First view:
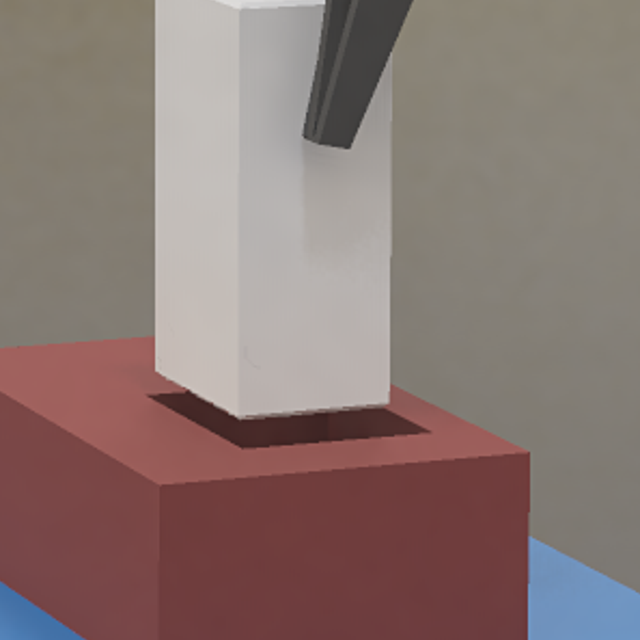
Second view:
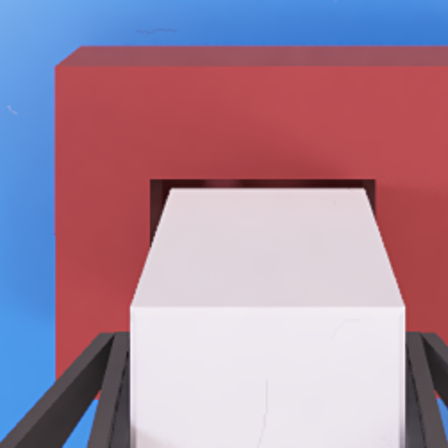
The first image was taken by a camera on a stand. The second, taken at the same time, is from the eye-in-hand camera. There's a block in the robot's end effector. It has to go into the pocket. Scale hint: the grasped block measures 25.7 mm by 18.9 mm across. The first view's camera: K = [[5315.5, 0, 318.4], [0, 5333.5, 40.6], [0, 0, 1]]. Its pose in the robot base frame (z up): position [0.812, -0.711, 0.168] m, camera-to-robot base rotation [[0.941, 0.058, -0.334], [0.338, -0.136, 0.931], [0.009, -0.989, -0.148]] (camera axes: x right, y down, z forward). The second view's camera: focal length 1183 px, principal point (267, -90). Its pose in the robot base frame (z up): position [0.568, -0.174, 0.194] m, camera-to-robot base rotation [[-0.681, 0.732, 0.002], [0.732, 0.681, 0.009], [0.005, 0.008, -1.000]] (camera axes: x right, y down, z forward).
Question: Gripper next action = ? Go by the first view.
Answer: Move the block 0.0019 m right. Then push it straight in.
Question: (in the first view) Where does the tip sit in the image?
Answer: (270, 391)
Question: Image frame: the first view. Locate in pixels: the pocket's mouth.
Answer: (287, 413)
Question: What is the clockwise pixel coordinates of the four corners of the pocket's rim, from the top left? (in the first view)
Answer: (144, 395), (328, 380), (433, 432), (242, 449)
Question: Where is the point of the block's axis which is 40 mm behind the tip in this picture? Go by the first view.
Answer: (272, 51)
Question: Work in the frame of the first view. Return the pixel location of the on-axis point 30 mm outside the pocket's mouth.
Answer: (289, 159)
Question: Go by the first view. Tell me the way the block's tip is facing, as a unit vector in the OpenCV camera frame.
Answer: [-0.01, 0.99, 0.15]
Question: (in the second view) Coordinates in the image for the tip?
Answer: (267, 258)
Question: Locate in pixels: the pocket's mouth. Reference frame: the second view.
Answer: (262, 266)
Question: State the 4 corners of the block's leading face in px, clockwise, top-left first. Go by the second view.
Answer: (176, 192), (359, 192), (359, 325), (176, 325)
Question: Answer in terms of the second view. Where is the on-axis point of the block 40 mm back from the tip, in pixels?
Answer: (267, 377)
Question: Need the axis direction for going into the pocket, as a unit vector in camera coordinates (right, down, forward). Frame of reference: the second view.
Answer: [0.00, -0.01, 1.00]
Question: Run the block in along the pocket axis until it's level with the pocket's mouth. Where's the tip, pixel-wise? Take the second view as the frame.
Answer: (267, 253)
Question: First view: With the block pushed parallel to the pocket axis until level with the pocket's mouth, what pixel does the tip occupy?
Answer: (270, 413)
